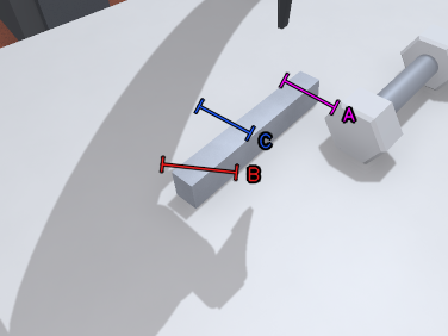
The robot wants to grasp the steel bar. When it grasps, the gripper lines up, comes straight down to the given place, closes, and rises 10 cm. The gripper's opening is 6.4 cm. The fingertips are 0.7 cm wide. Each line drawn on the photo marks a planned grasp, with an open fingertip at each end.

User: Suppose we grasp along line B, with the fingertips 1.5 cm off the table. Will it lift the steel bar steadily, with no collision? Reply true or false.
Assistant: false
